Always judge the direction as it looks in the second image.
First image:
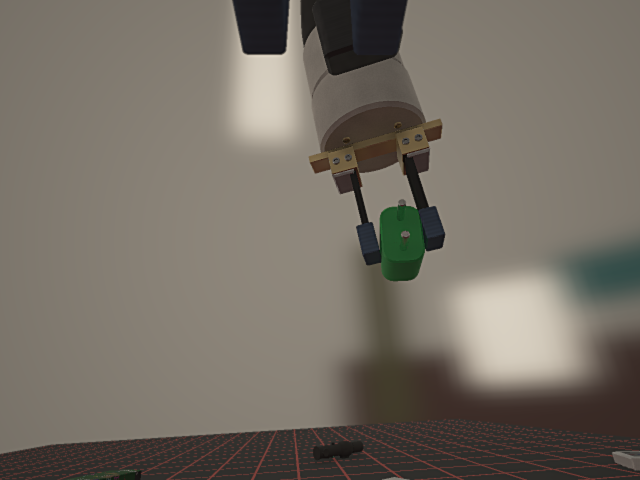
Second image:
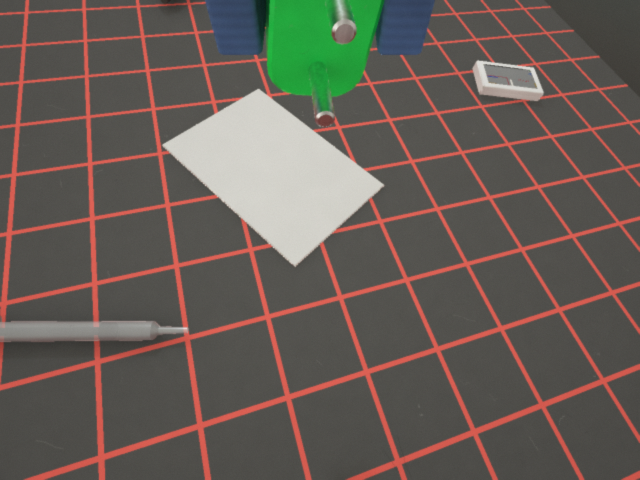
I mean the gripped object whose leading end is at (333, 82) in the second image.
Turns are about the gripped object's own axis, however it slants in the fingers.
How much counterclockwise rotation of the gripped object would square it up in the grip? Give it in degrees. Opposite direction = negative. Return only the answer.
9
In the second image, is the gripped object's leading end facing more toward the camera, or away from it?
Toward
